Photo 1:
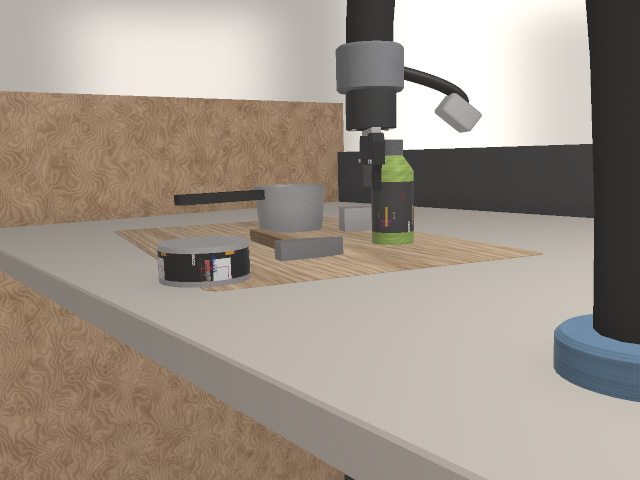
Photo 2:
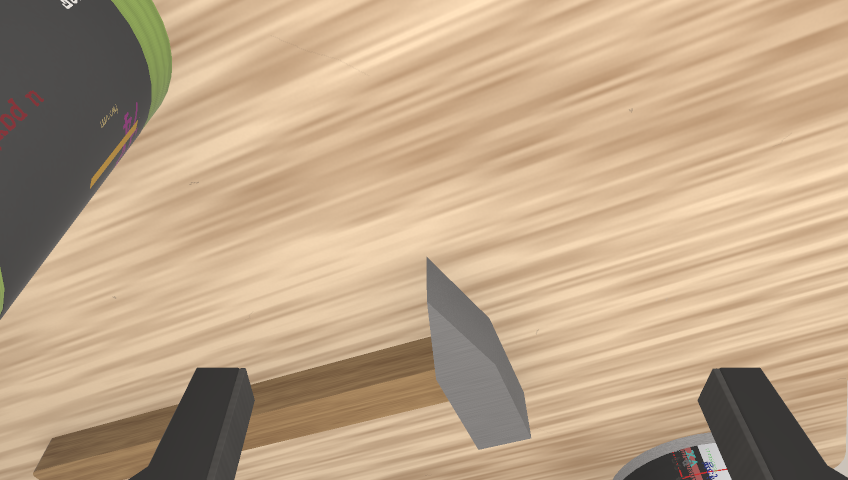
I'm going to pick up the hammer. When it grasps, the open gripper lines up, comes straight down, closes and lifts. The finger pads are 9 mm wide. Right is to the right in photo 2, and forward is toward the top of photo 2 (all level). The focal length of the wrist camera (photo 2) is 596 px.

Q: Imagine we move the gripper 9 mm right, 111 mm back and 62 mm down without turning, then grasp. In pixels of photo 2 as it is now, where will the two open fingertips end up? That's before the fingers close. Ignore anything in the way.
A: (363, 434) and (582, 434)

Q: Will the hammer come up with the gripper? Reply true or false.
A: false

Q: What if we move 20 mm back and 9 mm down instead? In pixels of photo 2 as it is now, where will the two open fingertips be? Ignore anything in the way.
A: (277, 406) and (661, 406)

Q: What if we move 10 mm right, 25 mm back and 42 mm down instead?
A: (339, 313) and (653, 314)
